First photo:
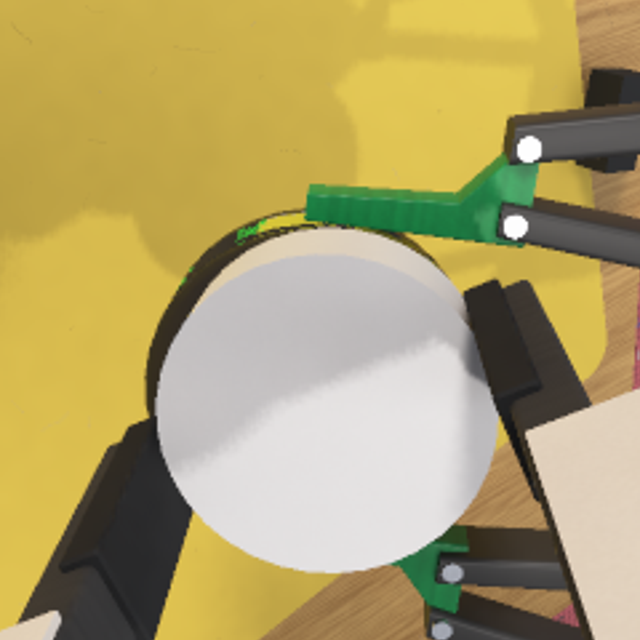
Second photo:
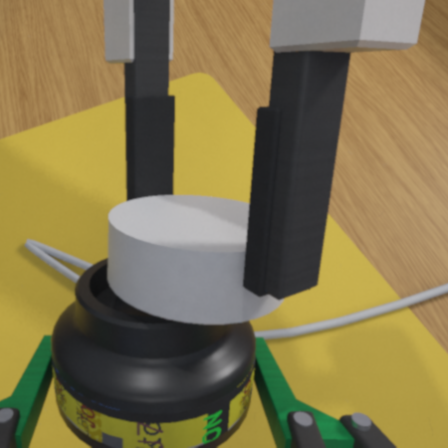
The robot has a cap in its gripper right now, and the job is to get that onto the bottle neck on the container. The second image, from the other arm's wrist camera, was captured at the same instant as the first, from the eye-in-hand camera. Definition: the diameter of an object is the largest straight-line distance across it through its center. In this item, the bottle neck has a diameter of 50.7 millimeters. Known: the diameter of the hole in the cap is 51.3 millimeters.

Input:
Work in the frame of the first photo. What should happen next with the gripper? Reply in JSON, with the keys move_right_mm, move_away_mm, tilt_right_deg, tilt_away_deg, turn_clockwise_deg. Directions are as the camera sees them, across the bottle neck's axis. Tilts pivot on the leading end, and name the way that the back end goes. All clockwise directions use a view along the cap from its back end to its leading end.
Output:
{"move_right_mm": -3.4, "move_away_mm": 13.0, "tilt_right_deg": 2, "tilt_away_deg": 2, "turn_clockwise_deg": 0}
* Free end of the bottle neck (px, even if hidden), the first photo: (308, 435)
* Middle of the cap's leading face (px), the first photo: (332, 378)
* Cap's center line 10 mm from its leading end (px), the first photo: (329, 399)
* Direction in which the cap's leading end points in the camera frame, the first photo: [0.04, -0.29, 0.96]
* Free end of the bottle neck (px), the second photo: (153, 280)
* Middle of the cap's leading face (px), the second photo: (194, 277)
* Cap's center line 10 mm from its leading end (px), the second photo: (197, 247)
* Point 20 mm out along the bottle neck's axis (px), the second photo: (153, 222)
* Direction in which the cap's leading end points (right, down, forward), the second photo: [-0.04, 0.96, 0.28]
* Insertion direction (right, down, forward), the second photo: [0.00, 0.95, 0.31]
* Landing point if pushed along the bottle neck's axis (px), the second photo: (194, 285)
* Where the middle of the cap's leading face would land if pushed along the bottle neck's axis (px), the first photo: (333, 372)
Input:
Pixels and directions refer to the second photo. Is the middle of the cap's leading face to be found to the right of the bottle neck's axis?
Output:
Yes
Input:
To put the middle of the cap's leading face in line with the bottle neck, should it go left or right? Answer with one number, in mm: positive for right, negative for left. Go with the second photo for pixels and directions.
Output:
-13.2
